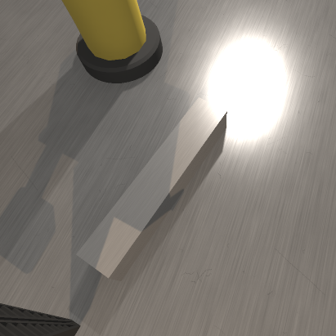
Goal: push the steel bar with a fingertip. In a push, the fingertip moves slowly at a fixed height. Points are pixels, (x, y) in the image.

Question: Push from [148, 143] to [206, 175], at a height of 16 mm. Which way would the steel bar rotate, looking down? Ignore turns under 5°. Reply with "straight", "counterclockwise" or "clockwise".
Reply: clockwise
